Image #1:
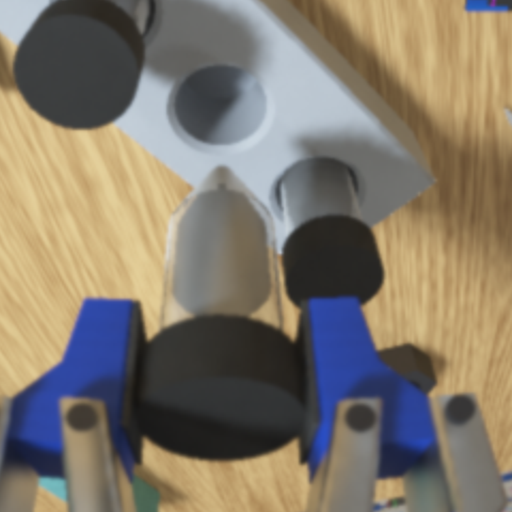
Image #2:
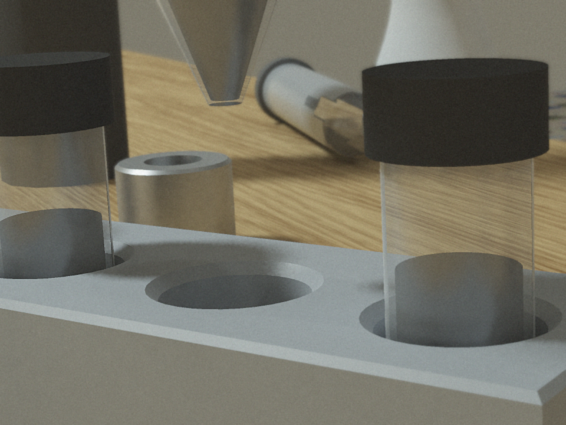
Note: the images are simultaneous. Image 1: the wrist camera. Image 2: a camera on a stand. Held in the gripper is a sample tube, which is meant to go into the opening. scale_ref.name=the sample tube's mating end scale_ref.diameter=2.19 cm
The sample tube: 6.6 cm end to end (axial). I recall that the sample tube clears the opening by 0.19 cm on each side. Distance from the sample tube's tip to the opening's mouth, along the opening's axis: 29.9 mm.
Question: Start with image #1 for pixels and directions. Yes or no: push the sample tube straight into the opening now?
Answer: Yes. It's lined up and straight, so slide it straight in.
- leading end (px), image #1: (221, 174)
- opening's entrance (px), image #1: (220, 110)
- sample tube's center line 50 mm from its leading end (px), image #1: (221, 347)
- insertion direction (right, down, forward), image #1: [0.01, -0.53, 0.85]
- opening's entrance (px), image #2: (234, 283)
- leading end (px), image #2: (225, 104)
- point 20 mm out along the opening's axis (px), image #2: (227, 164)
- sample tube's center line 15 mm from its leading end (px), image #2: (219, 10)
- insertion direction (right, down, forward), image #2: [0.05, 0.98, 0.21]
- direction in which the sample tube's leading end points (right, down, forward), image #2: [0.05, 0.98, 0.21]
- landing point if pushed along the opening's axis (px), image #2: (235, 283)
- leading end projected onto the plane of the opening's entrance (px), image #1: (221, 110)
